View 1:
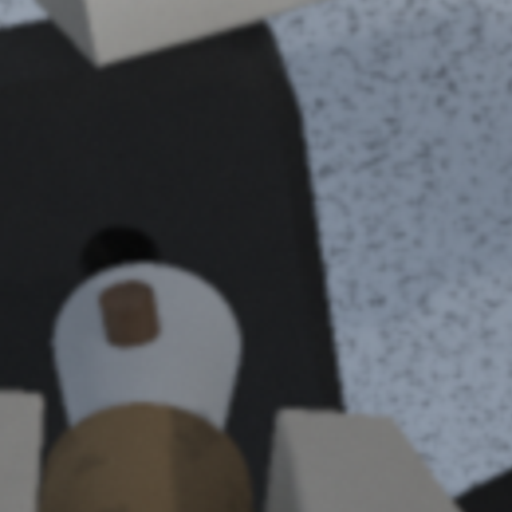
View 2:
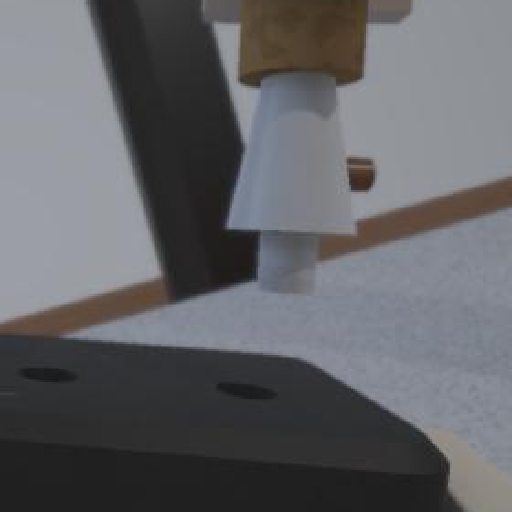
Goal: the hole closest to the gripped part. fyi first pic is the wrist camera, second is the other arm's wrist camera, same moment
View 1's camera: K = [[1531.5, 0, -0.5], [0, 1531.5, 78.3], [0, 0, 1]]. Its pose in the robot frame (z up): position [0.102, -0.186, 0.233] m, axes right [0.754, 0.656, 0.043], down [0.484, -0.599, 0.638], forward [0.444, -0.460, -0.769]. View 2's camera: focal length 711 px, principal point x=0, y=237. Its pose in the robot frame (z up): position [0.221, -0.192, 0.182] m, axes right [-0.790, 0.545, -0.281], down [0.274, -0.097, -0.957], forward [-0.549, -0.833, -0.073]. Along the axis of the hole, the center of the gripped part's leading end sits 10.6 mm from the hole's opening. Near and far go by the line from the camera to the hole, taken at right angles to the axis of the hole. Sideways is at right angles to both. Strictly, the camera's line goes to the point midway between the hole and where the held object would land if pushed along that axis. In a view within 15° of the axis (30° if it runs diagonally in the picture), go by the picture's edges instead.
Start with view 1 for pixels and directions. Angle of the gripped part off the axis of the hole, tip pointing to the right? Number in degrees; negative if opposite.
2
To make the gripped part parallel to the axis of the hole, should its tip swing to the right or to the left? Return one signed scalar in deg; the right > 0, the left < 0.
-2
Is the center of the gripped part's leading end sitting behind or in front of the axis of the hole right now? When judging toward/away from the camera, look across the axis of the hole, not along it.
In front
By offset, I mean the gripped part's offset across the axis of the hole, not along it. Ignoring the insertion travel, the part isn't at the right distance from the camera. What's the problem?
It's too close to the camera.
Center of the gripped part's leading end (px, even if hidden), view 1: x=146, y=299
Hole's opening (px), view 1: x=120, y=263
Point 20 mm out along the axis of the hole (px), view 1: x=126, y=410
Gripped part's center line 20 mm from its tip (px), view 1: x=145, y=483
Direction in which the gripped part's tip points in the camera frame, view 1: [0.09, -0.37, 0.92]
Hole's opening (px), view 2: x=245, y=390
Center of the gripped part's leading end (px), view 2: x=285, y=291
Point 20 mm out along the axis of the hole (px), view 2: x=263, y=193
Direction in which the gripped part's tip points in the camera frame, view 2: [-0.05, 1.00, 0.02]
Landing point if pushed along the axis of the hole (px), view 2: x=275, y=397
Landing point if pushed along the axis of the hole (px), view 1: x=141, y=230
